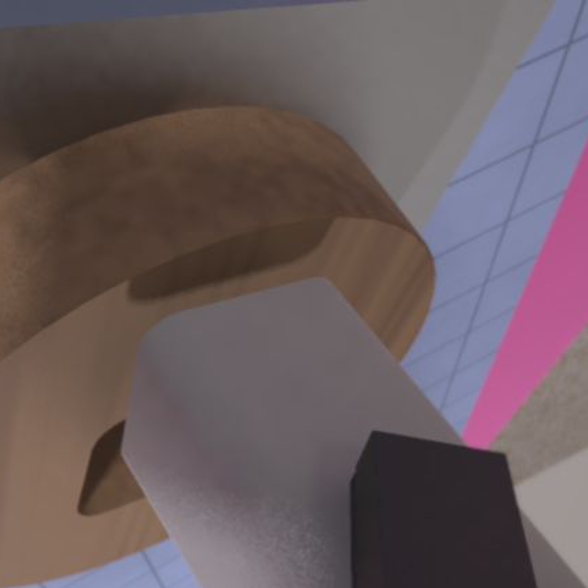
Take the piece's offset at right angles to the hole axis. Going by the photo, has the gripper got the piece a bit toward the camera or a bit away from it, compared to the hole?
A bit toward the camera, 31.7 mm.

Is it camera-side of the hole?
Yes.

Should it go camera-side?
No.

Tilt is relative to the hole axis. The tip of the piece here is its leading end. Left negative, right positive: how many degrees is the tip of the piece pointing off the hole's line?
-3°

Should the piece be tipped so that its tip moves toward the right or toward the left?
Its tip should move toward the right.

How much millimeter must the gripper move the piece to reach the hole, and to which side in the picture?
11.4 mm to the left

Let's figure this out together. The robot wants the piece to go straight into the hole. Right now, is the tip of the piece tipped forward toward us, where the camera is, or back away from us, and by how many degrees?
Back away from us, 7 degrees.

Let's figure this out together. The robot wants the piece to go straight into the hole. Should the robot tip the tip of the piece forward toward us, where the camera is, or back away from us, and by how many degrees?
Forward toward us, 7 degrees.
